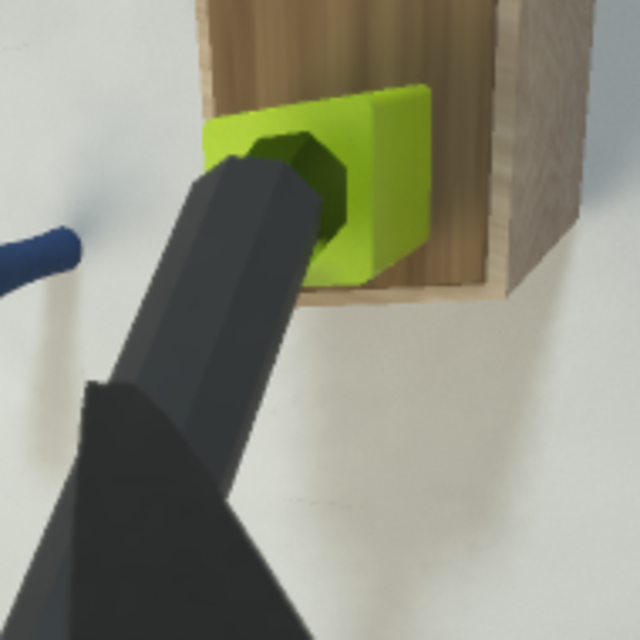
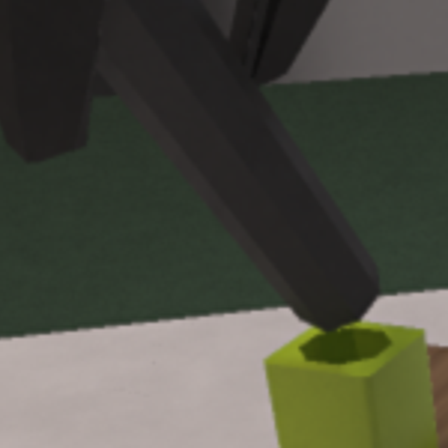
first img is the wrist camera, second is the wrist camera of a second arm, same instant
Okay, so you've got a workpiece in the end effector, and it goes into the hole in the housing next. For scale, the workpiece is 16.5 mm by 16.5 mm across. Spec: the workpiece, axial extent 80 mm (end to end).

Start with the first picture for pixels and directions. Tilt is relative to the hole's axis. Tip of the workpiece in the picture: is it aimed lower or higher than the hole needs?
higher
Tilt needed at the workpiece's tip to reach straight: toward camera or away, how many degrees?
Away, 9°
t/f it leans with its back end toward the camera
false
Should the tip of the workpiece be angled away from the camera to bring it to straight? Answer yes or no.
yes
